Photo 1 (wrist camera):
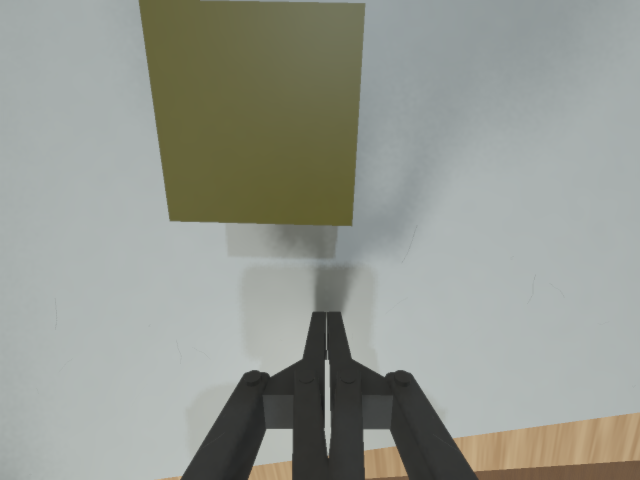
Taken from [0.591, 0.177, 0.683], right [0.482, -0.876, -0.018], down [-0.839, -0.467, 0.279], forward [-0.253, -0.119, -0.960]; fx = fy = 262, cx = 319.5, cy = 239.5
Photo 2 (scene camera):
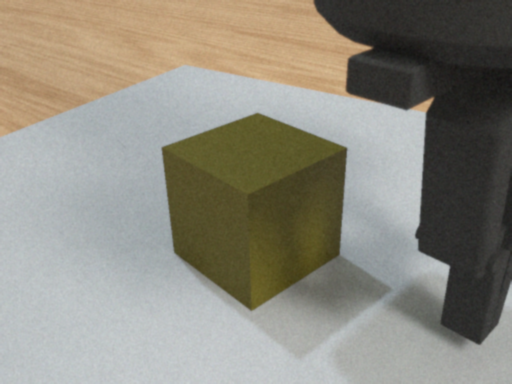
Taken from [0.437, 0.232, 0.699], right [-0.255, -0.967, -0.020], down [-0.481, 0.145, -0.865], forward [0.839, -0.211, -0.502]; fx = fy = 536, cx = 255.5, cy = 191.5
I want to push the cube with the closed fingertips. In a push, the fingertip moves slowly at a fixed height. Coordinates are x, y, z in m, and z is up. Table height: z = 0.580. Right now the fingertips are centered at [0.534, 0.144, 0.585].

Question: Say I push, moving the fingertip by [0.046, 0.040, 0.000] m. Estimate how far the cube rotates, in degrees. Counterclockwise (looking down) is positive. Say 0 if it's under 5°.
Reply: 0

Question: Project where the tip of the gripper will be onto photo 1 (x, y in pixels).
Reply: [294, 182]

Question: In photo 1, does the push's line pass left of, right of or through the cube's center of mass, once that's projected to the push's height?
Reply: Through it

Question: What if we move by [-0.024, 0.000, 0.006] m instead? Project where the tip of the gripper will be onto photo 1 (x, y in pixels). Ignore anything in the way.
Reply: [299, 373]

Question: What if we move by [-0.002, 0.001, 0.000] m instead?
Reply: [323, 327]

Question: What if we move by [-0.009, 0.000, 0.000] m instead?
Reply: [316, 340]
